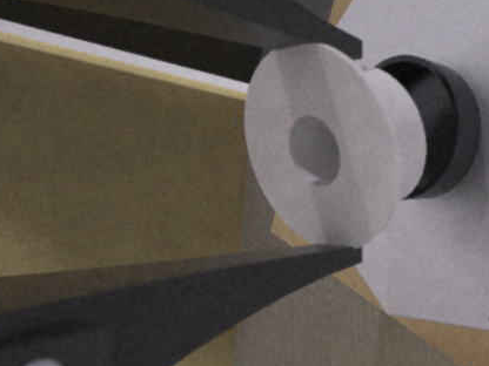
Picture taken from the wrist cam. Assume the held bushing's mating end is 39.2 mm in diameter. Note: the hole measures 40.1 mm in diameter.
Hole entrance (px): [398, 127]
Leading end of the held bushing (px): [370, 137]
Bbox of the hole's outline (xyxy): [350, 61, 453, 193]
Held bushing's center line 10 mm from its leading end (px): [343, 144]
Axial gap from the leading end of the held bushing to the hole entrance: 12.2 mm
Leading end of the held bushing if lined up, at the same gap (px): [369, 123]
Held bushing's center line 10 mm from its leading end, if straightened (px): [342, 134]

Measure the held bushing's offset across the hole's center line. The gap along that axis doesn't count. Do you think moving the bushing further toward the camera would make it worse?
Yes

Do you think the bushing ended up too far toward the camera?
Yes
